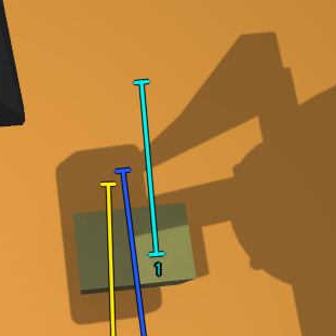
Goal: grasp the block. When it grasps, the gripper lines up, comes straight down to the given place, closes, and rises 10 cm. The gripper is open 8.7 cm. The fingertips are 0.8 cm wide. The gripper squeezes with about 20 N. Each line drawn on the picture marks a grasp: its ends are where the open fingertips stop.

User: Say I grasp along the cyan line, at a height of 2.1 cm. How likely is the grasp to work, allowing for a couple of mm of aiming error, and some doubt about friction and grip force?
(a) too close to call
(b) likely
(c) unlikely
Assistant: c
